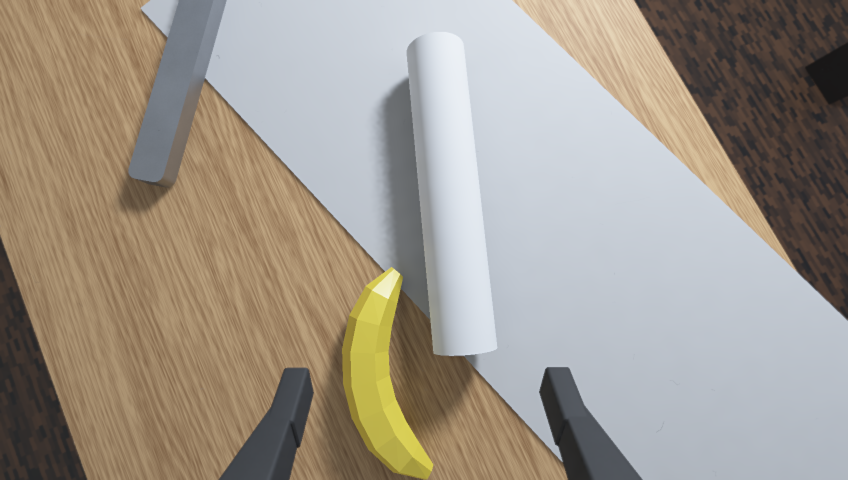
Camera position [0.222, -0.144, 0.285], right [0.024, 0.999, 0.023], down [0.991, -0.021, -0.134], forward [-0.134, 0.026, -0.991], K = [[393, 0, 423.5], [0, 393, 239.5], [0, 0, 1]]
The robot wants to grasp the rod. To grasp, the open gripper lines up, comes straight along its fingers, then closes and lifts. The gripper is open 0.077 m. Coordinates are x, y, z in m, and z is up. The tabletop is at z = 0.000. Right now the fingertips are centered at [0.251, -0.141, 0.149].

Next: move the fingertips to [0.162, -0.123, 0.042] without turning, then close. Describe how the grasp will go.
It slips out of the fingers as they lift.
